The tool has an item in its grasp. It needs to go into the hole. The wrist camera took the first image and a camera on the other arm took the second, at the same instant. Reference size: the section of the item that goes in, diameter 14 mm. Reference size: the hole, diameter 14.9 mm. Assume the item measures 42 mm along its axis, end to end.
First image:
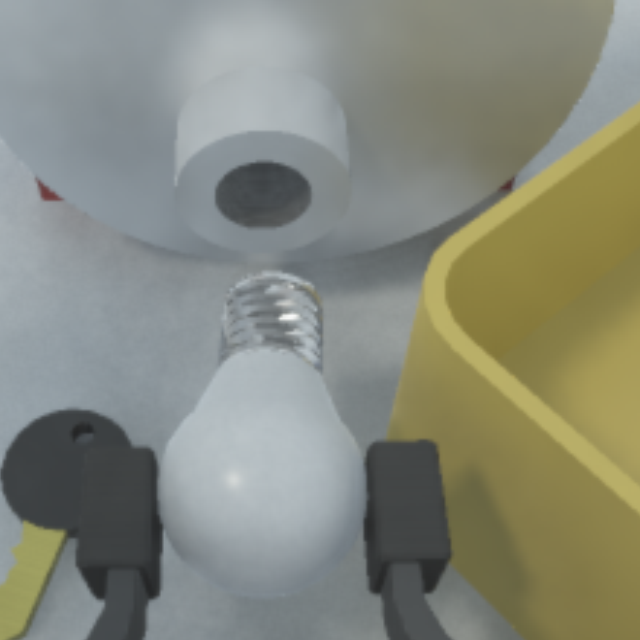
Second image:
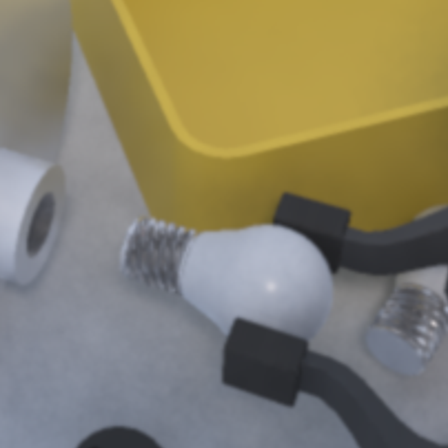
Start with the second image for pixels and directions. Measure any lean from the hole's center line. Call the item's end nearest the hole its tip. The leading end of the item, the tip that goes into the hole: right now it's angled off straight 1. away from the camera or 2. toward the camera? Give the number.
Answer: 1
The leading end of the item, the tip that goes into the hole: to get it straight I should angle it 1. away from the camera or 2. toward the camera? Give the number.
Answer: 2
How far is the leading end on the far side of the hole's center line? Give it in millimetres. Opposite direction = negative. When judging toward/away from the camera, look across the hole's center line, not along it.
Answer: -0.6
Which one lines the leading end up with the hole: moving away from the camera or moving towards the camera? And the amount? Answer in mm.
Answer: away, 0.6 mm
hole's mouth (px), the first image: x=263, y=196
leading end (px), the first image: x=273, y=303
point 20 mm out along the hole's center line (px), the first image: x=266, y=303
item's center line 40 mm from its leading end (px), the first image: x=257, y=571
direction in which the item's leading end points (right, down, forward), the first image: [0.05, -0.80, 0.60]
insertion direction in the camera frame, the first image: [-0.02, -0.86, 0.52]
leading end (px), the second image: x=133, y=245
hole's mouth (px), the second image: x=40, y=224
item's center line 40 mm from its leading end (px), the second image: x=319, y=304
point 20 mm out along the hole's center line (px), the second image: x=127, y=252
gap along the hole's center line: 21.1 mm
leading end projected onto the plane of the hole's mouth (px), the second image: x=42, y=216
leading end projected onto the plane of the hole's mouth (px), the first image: x=270, y=189
